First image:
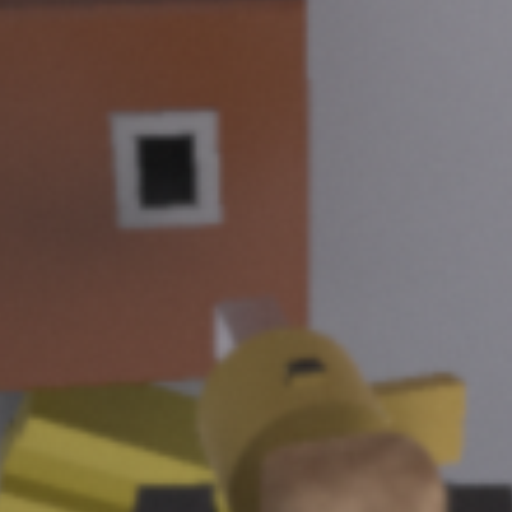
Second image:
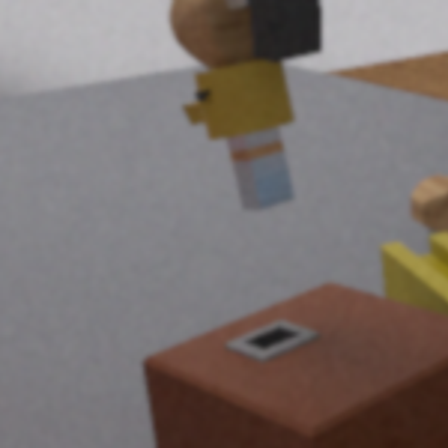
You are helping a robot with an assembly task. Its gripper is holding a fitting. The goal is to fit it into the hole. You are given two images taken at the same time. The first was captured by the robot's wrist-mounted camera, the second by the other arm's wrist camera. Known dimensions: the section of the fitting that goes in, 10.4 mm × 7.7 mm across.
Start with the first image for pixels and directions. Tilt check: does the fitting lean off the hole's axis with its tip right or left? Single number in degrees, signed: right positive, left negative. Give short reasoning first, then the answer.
Tip at [244, 332]
30 mm back along its center line: [306, 461]
If it were straight, that would be at [262, 465]
The difference has a component of 44.4 px right
At about 8.94 px/mm, that's 44.4 / 8.94 = 5.0 mm
Its back end leans asin(5.0 / 30) = 10° that way, so its tip points left
=> -10

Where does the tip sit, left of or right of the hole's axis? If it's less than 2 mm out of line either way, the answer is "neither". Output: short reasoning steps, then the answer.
Tip at [244, 332], hole at [166, 171]
Gap along the axis ≈ 28.9 mm
Pushed straight in, it lands at [232, 235]
Its miss has a component of 59.1 px right
Scale that way ≈ 6.89 px/mm
Offset = 59.1 / 6.89 = 8.6 mm
=> right

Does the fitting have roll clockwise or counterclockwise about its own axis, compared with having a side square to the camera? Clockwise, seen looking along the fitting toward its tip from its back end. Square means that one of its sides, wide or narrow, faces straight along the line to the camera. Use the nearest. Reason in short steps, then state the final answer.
Across its tip, its midline runs from [217, 336] to [272, 328]
Square to the camera, that would run from [219, 344] to [270, 320]
So it's rolled about 20° clockwise
=> clockwise

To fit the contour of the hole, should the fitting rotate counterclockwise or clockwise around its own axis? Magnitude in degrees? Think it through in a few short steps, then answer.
Across its tip, its midline runs from [217, 336] to [272, 328]
Matched to the hole, that would run from [217, 336] to [272, 328]
So it's rolled about 0°
=> 0°

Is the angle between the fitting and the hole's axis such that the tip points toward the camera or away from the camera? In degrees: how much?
toward, 1°

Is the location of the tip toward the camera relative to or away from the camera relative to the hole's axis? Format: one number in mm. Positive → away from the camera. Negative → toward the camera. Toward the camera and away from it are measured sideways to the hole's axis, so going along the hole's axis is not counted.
10.8

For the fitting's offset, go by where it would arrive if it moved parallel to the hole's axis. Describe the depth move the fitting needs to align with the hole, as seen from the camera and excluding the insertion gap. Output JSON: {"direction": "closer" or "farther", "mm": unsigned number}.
{"direction": "closer", "mm": 10.8}

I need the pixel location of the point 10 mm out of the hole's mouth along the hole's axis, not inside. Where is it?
[168, 200]

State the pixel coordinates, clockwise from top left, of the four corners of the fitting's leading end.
[215, 302], [271, 295], [272, 360], [218, 368]

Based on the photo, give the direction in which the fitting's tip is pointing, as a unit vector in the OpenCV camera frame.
[-0.28, -0.51, 0.82]

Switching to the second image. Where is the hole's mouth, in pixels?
[272, 337]

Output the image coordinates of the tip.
[269, 204]

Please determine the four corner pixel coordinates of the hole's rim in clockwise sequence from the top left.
[243, 341], [279, 326], [300, 333], [264, 350]

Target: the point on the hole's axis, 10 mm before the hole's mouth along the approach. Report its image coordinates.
[267, 298]

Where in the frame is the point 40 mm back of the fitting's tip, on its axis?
[232, 42]

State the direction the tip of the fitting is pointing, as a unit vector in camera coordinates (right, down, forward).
[0.20, 0.97, 0.14]

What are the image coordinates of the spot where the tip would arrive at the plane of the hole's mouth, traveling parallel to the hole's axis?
[282, 315]
